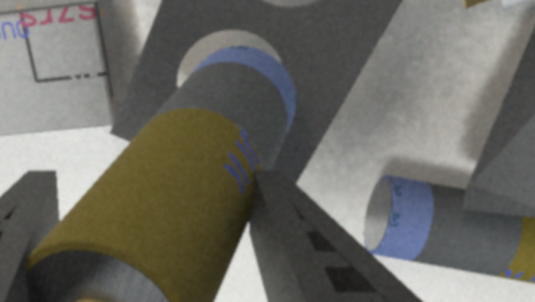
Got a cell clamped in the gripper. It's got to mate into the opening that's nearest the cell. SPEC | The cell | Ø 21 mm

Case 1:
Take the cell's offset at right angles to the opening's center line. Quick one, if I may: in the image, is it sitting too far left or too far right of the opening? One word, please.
right
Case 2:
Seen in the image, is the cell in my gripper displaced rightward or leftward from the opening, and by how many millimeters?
Rightward, 2 mm
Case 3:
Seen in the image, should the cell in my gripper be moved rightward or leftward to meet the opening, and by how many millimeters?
Leftward, 2 mm
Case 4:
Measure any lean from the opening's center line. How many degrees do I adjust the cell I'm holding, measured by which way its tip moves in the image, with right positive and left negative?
-13.8°
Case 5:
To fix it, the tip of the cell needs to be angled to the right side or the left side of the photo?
It needs to be angled to the left side.
